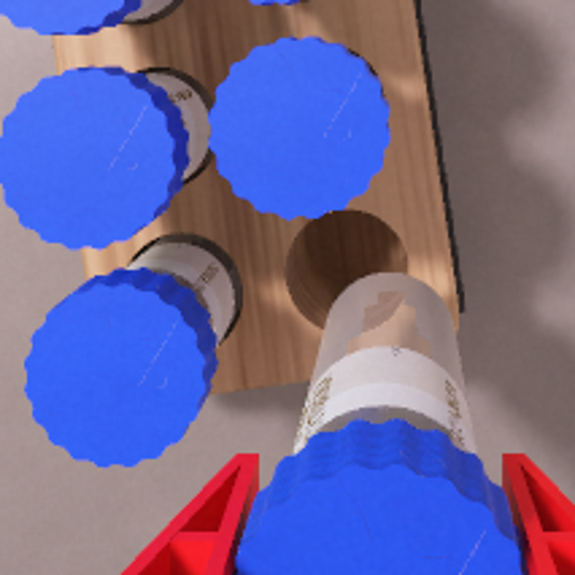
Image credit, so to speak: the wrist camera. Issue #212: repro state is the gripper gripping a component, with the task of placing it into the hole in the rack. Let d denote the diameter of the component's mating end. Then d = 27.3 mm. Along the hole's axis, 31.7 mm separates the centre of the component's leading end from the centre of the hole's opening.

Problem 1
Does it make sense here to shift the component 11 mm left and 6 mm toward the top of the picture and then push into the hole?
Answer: Yes. It's already straight, so go ahead.
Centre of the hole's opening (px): (347, 271)
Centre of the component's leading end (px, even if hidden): (389, 336)
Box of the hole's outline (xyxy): [285, 209, 409, 334]
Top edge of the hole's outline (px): (347, 209)
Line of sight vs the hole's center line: 14°
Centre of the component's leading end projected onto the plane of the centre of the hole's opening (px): (391, 296)
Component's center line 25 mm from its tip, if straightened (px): (387, 377)
